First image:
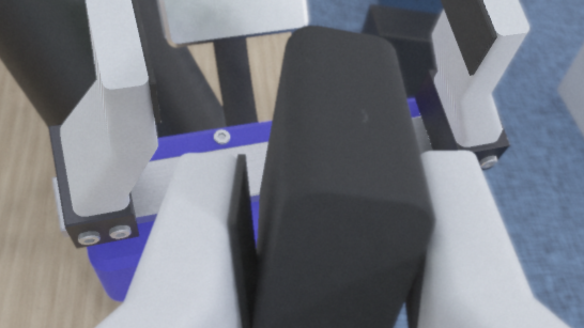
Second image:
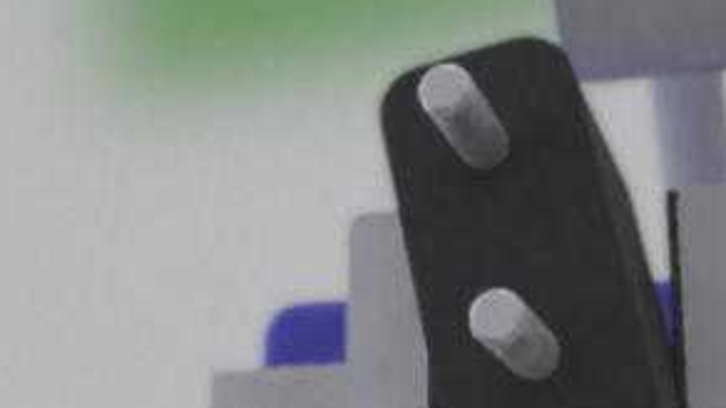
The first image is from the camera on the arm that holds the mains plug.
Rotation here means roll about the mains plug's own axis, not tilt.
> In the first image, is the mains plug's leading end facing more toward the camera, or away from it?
away
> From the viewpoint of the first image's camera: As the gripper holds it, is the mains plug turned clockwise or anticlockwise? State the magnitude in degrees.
clockwise, 12.1 deg
